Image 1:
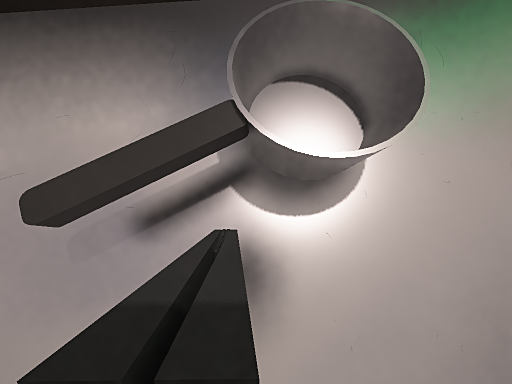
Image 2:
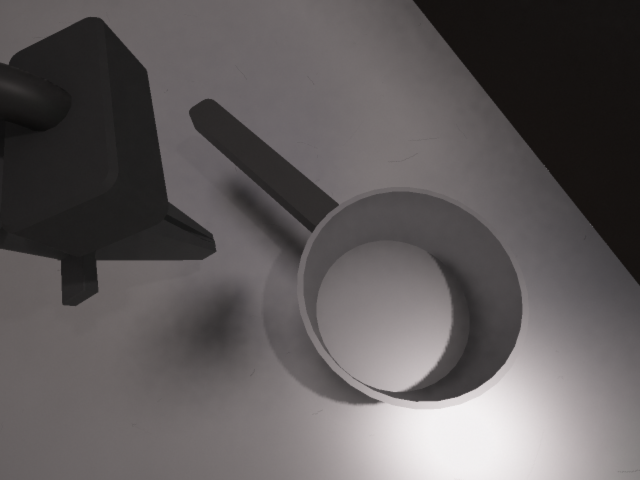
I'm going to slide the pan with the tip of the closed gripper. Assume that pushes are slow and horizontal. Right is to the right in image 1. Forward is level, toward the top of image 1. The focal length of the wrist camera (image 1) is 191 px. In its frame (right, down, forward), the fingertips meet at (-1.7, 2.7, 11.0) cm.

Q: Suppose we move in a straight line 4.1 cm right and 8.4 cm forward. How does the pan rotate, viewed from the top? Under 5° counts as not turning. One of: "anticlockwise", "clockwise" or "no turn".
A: no turn
